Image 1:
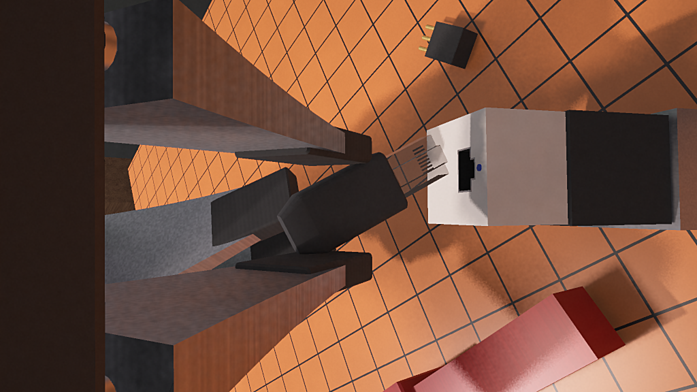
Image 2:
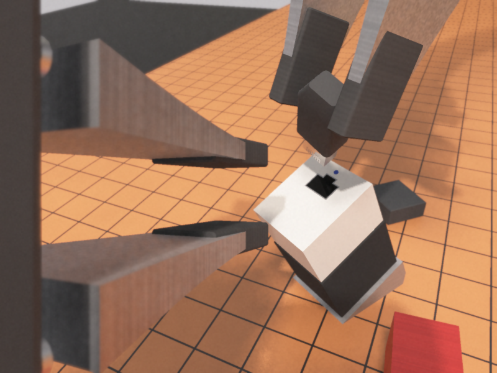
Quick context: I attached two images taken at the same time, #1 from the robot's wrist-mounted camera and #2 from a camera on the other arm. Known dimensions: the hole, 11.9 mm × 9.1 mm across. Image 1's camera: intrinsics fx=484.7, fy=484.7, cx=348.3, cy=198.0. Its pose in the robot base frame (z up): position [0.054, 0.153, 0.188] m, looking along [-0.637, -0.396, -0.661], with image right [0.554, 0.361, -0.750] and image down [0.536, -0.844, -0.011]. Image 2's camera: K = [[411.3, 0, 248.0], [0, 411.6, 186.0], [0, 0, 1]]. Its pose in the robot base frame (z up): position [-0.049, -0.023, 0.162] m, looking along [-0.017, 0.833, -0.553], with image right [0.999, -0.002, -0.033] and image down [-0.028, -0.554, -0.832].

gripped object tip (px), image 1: (435, 155)
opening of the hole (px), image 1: (464, 170)
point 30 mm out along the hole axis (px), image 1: (366, 168)
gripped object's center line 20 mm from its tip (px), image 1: (373, 188)
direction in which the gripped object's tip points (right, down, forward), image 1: [0.85, -0.46, 0.24]
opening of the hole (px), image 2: (321, 186)
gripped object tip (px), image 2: (319, 151)
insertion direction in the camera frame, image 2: [0.39, 0.60, 0.70]
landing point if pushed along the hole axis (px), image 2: (327, 171)
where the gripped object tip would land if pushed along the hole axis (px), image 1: (476, 155)
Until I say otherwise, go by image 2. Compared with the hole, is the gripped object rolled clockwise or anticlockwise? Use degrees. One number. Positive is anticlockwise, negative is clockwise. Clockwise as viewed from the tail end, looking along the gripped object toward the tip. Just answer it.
-2
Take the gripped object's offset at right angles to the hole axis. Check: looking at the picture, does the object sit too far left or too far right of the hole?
Too far right
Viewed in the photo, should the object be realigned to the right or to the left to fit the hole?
Left
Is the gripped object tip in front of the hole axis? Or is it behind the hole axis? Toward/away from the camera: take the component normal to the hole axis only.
behind
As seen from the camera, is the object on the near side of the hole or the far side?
far
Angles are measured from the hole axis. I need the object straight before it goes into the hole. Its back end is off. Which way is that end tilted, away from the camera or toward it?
Toward the camera.
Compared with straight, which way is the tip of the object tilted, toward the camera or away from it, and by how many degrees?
Away from the camera, 25°
